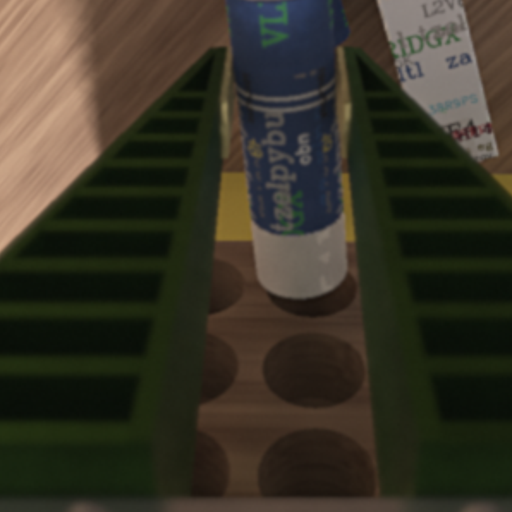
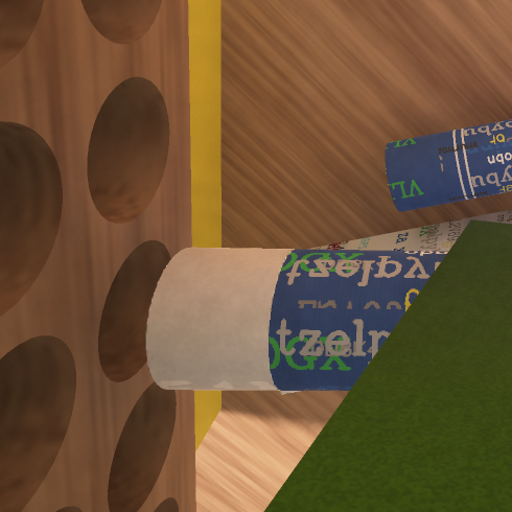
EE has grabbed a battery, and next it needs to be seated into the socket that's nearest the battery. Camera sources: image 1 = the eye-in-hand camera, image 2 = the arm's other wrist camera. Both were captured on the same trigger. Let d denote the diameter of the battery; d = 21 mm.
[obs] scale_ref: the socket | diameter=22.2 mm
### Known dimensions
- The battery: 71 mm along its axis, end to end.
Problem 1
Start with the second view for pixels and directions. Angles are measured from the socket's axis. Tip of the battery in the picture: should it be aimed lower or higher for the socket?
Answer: higher
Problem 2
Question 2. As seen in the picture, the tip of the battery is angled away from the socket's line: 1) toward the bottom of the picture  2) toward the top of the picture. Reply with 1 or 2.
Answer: 1
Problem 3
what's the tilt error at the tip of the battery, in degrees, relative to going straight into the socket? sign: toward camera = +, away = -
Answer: -2°
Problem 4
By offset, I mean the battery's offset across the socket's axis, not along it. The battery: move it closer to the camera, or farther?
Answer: Farther
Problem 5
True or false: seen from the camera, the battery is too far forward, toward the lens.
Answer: True
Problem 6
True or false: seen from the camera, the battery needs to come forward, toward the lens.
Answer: False
